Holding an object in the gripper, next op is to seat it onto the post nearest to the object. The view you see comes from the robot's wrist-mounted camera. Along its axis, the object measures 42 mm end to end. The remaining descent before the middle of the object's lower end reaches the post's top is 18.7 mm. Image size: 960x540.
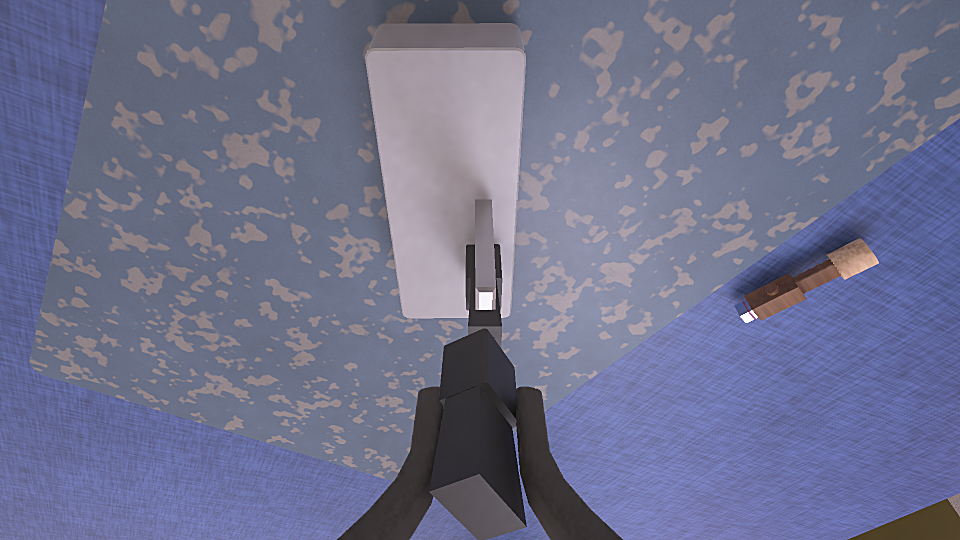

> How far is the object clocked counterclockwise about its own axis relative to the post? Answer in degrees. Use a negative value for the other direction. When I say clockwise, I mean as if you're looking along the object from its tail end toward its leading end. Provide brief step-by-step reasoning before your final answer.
Across its leading end, its midline runs from (458, 366) to (501, 347)
Matched to the post, that would run from (454, 357) to (504, 357)
So it's rolled about 29° counterclockwise
=> 29
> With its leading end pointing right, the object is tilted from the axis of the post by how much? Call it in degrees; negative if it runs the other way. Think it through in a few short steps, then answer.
Leading end at (479, 357)
30 mm back along its center line: (479, 455)
If it were straight, that would be at (480, 468)
The difference has a component of 1.0 px left
At about 4.73 px/mm, that's 1.0 / 4.73 = 0.2 mm
Its tail end leans asin(0.2 / 30) = 0° that way
=> 0
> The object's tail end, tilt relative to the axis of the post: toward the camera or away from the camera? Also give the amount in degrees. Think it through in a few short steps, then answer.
If it were straight, the object would be seen about 51° from end-on
It's seen about 42° from end-on
Its tail end leans 51 - 42 = 9° toward the camera, so its leading end points away from the camera
=> Toward, 9°
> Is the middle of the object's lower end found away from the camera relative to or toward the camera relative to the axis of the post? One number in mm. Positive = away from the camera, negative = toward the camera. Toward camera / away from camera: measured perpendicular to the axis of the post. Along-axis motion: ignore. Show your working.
Leading end at (479, 357), post at (485, 301)
Gap along the axis ≈ 18.7 mm
Pushed straight on, it lands at (478, 305)
Its miss has a component of 4.0 px away from the camera
Scale that way ≈ 2.47 px/mm
Offset = 4.0 / 2.47 = 1.6 mm
=> 1.6
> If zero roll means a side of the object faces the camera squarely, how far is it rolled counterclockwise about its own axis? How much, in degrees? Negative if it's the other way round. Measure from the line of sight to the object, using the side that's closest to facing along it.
29
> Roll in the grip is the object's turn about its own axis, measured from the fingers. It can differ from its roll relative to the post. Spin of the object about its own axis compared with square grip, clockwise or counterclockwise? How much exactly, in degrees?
Counterclockwise, 29°
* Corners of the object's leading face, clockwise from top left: (442, 345), (486, 326), (515, 368), (473, 385)
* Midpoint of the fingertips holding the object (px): (480, 397)
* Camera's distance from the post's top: 14.5 cm
